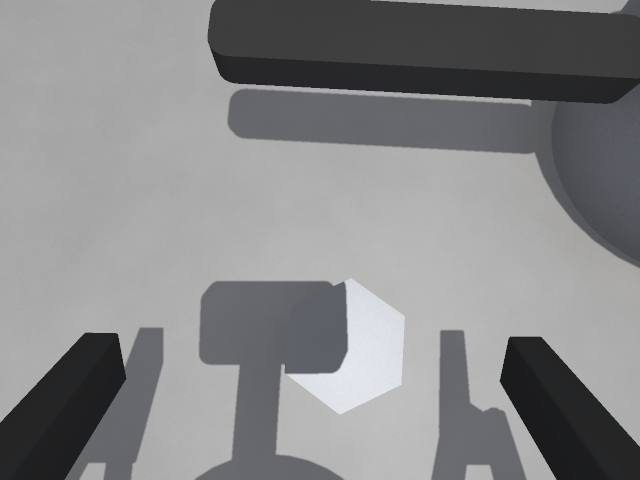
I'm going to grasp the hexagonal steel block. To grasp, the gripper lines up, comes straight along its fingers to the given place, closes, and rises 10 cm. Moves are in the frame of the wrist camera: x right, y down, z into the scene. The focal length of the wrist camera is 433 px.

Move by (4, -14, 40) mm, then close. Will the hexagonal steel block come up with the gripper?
Yes.

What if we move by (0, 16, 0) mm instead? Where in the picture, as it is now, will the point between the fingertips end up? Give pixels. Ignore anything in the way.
(314, 415)

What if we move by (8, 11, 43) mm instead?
(337, 355)
